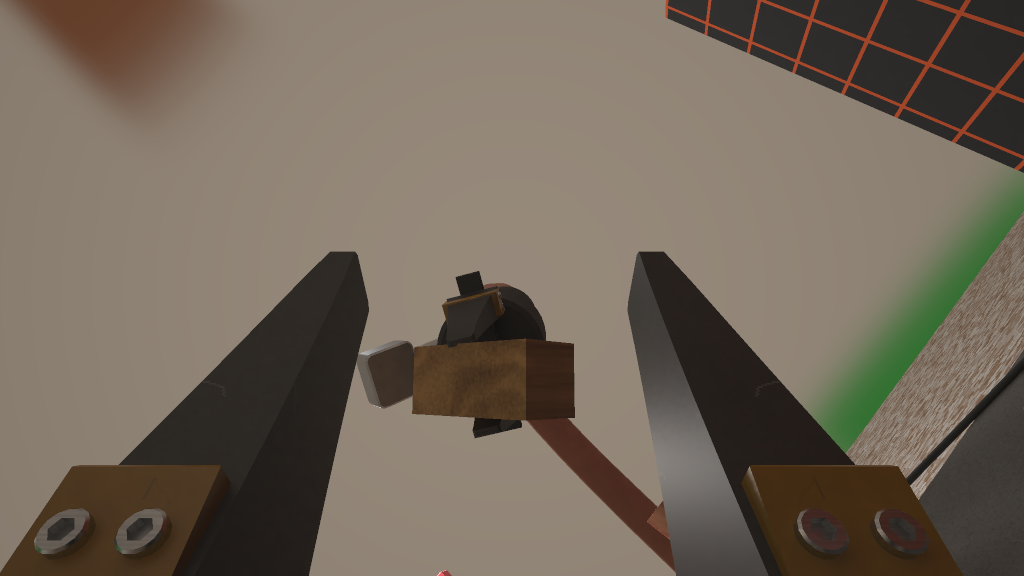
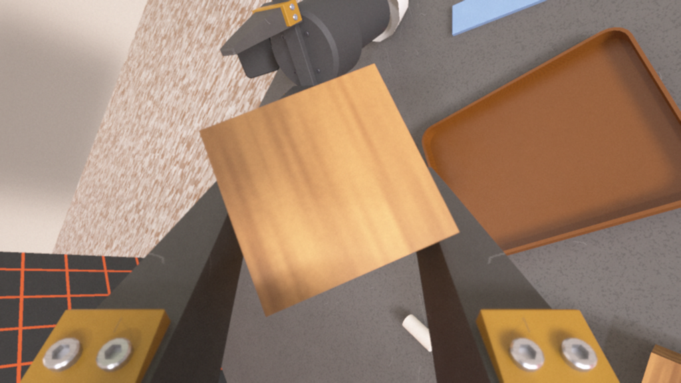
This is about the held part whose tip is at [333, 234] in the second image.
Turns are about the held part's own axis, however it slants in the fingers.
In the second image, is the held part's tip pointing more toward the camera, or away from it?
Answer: away
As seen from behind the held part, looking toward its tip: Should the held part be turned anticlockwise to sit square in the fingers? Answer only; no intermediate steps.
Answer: no
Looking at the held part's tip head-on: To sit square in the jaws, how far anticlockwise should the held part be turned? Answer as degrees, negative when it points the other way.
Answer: 23.1
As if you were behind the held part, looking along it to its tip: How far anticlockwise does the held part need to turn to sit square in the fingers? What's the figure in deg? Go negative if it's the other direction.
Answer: -23.1
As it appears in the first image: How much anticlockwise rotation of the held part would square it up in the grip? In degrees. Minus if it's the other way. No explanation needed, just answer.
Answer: 23.1
